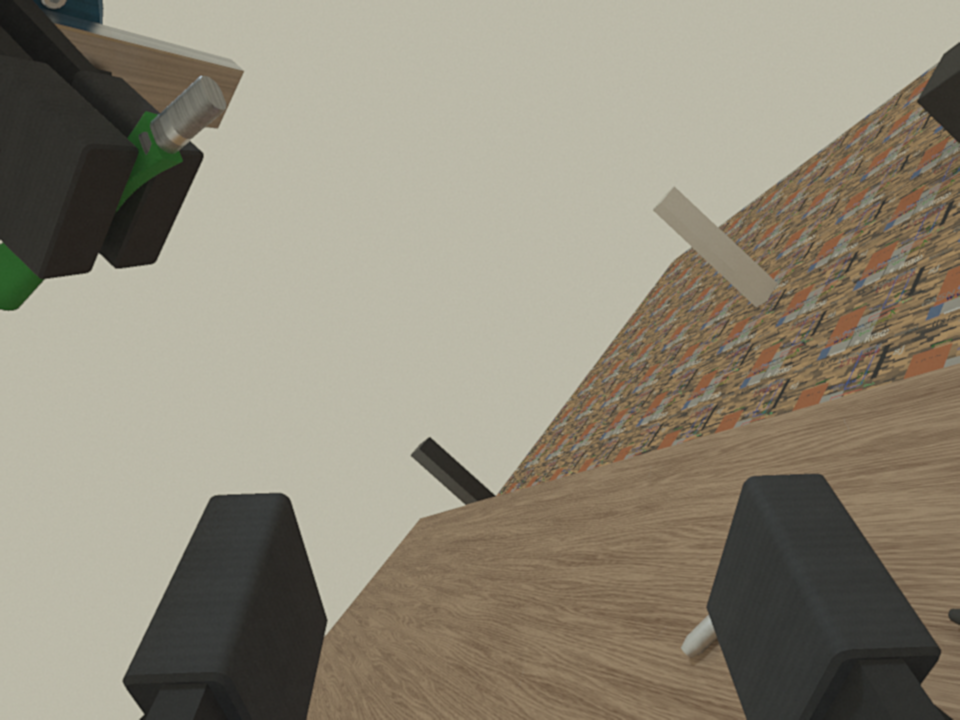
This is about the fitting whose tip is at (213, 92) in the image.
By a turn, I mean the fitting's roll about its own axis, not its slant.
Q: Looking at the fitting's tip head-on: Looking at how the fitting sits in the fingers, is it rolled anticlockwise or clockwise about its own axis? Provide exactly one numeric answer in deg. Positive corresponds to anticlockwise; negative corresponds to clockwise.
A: -10
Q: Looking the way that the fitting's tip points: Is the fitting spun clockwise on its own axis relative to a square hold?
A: No
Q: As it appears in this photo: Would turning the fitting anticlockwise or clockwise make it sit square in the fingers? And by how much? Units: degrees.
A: 10° anticlockwise
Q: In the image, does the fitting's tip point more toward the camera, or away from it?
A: Toward
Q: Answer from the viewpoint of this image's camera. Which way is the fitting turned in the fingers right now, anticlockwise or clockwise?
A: Clockwise
